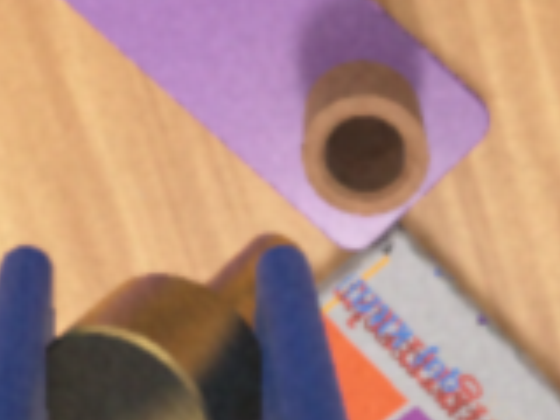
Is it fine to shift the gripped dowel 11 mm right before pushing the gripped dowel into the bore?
Not yet. Tilt the gripped dowel's rear end 21° right, pivoting on its leading end. Then make that move, and push it straight in.
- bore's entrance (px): (365, 156)
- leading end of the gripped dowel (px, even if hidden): (278, 266)
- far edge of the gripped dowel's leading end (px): (279, 295)
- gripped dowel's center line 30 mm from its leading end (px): (160, 386)
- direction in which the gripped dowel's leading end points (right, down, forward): [0.46, -0.20, 0.87]
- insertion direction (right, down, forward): [0.12, -0.20, 0.97]
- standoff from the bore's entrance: 37 mm
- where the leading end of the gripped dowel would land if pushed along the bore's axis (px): (287, 154)
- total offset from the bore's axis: 11 mm
